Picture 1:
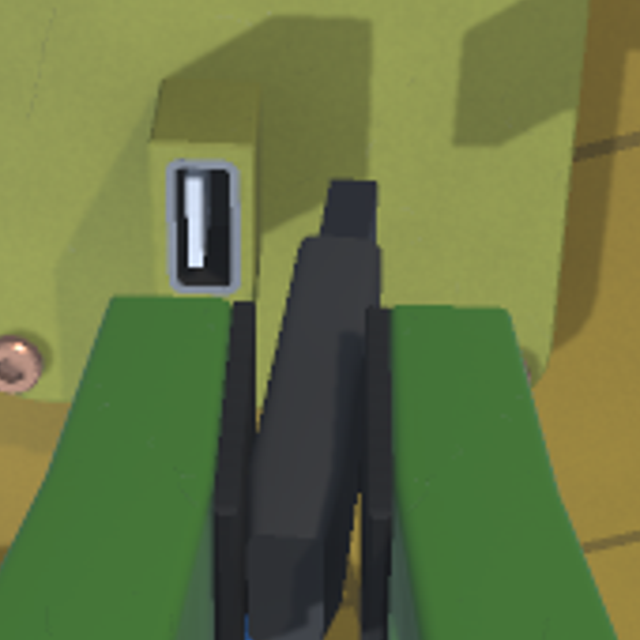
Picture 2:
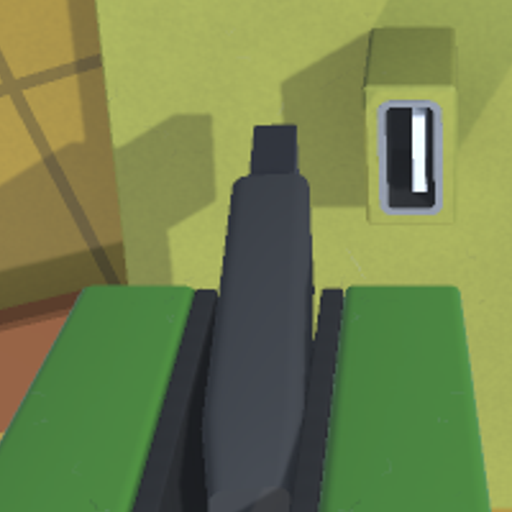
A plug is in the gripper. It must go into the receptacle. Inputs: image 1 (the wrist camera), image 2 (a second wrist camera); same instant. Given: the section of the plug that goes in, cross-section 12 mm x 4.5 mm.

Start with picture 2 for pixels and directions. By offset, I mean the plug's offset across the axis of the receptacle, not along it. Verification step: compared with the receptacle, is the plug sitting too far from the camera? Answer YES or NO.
YES
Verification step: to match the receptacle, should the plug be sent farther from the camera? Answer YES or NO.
NO
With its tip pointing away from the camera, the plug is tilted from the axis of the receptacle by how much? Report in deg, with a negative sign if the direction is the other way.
3
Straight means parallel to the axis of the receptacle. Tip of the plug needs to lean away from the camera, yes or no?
No
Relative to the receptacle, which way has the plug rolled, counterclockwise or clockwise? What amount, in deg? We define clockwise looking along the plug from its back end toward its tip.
0°
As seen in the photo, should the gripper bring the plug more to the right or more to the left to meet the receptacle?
It should bring it more to the right.
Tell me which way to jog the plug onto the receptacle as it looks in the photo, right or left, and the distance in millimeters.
Right, 13.9 millimeters
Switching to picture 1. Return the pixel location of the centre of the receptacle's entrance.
(203, 228)
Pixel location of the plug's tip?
(352, 234)
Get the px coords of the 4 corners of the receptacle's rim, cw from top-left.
(174, 167), (230, 169), (231, 287), (178, 285)
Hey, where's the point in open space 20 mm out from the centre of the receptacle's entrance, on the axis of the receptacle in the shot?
(188, 341)
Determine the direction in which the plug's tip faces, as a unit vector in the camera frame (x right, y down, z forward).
[0.05, -0.64, 0.77]
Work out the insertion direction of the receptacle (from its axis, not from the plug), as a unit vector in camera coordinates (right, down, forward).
[-0.05, -0.61, 0.79]
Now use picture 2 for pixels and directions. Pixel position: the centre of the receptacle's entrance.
(410, 158)
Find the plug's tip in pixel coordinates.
(278, 173)
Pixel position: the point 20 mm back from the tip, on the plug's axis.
(270, 284)
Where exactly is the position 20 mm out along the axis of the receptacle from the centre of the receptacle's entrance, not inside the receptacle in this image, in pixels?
(404, 274)
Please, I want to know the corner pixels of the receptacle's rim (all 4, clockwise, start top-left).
(385, 107), (433, 107), (434, 208), (387, 208)
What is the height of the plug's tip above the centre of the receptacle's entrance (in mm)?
1.5 mm
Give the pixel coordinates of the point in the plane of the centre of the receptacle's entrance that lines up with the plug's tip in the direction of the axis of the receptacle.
(279, 165)
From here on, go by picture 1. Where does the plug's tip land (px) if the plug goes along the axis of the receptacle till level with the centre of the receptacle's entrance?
(352, 226)
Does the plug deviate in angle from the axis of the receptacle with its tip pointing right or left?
Right
